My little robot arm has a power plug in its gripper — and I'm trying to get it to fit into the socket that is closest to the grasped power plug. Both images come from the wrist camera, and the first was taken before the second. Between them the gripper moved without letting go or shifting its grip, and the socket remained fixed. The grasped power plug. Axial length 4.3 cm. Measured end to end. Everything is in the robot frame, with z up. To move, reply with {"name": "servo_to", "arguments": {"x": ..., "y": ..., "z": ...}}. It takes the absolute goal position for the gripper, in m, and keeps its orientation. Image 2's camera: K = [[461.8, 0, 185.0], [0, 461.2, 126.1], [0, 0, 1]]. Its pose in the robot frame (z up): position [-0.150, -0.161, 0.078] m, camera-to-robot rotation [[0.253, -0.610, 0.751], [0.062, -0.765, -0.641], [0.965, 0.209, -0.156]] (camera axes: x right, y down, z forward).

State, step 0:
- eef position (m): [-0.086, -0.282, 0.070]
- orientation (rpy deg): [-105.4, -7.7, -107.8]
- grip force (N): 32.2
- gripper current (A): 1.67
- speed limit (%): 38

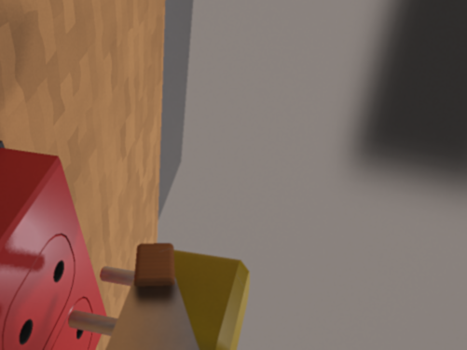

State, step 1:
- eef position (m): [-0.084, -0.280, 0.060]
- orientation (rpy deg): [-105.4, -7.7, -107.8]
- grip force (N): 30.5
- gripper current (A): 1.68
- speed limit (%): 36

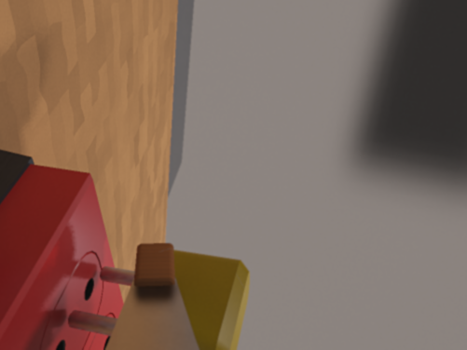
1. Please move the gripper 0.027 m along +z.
{"name": "servo_to", "arguments": {"x": -0.084, "y": -0.280, "z": 0.087}}
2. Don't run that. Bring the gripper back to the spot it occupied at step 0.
{"name": "servo_to", "arguments": {"x": -0.086, "y": -0.282, "z": 0.070}}
